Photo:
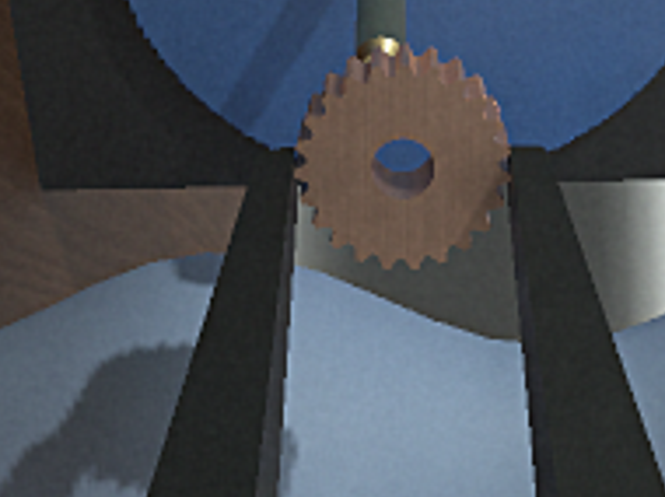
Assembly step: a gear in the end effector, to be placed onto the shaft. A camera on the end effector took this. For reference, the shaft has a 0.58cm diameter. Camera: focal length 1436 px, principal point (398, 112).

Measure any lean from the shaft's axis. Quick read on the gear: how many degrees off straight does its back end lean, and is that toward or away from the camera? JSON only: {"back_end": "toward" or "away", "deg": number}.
{"back_end": "toward", "deg": 14}
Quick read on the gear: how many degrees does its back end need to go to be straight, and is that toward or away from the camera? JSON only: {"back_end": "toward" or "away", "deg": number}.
{"back_end": "away", "deg": 14}
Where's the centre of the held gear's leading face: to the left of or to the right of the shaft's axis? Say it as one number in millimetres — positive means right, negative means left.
2
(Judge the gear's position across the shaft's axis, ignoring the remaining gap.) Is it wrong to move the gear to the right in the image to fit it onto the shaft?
Yes
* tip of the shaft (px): (380, 65)
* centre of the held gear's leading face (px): (402, 143)
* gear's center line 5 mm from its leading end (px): (402, 159)
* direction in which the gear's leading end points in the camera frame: [0.00, -0.28, 0.96]
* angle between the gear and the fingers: 18 deg
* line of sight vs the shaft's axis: 28 deg
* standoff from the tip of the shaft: 17 mm
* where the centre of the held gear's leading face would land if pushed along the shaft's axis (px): (401, 65)
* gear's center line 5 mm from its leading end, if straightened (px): (402, 170)
